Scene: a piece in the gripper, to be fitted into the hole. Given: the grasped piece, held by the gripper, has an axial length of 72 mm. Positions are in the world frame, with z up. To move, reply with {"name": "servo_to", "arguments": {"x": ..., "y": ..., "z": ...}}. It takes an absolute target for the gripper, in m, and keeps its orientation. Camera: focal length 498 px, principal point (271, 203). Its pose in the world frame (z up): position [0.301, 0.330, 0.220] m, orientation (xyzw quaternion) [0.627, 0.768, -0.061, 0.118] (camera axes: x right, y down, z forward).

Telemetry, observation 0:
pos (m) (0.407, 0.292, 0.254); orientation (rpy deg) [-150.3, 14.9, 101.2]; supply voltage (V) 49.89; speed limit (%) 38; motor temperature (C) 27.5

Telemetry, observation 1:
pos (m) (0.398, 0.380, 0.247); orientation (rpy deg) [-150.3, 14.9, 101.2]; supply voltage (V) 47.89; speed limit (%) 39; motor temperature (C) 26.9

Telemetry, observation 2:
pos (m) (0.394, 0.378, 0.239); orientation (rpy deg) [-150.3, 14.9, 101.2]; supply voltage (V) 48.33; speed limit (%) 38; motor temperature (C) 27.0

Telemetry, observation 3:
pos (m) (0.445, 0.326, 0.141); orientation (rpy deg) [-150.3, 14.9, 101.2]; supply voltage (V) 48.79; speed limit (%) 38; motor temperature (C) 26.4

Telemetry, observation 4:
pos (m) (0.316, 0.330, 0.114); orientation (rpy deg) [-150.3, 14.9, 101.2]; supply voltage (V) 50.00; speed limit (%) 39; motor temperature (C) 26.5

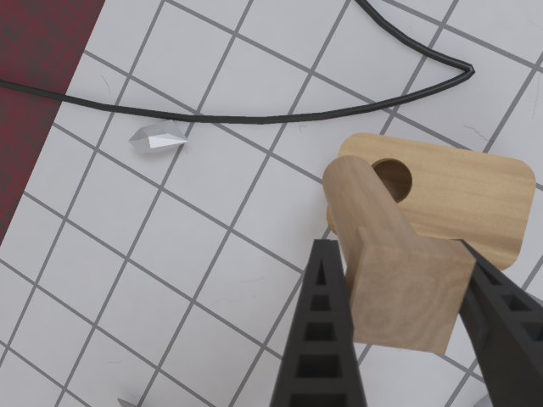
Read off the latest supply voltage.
50.00 V

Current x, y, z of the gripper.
(0.316, 0.330, 0.114)
